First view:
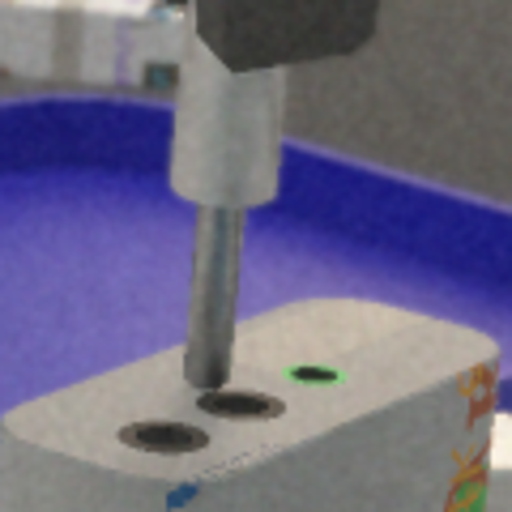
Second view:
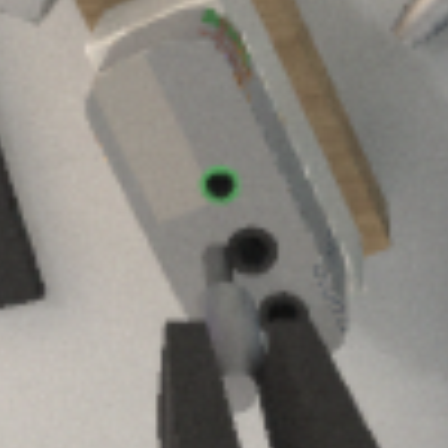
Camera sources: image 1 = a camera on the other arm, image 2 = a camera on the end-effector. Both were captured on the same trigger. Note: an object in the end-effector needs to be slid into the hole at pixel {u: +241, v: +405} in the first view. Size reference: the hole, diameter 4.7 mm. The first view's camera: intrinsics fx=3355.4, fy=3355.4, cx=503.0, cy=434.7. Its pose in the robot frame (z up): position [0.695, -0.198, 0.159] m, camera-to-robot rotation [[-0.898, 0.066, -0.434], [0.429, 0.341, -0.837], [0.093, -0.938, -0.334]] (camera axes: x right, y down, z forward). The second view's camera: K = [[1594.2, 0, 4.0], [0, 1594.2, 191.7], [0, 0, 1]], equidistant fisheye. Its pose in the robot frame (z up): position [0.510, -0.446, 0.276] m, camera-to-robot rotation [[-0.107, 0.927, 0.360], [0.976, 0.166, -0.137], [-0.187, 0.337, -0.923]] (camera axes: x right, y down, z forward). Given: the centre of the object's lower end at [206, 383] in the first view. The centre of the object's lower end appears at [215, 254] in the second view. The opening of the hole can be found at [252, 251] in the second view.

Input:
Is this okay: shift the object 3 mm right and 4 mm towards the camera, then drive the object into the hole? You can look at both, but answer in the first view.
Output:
No. Swing the object's rear end 8° away from the camera, pivoting on its tip. Then make that move, and guide it straight in.

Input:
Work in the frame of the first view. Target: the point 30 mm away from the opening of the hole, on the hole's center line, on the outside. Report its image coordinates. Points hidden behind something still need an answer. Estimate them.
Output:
[266, 51]

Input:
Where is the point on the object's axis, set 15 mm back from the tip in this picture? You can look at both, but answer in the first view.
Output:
[220, 219]

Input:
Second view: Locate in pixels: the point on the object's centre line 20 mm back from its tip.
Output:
[224, 319]

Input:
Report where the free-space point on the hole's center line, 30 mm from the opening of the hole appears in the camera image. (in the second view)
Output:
[241, 341]

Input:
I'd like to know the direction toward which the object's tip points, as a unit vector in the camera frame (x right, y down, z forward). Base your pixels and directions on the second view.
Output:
[0.06, -0.39, 0.92]

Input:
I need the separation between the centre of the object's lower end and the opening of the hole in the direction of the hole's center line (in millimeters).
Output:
0

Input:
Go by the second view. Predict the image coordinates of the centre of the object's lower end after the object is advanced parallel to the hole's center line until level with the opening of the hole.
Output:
[216, 253]

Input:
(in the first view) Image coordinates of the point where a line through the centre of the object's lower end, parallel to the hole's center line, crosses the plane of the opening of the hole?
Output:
[205, 386]
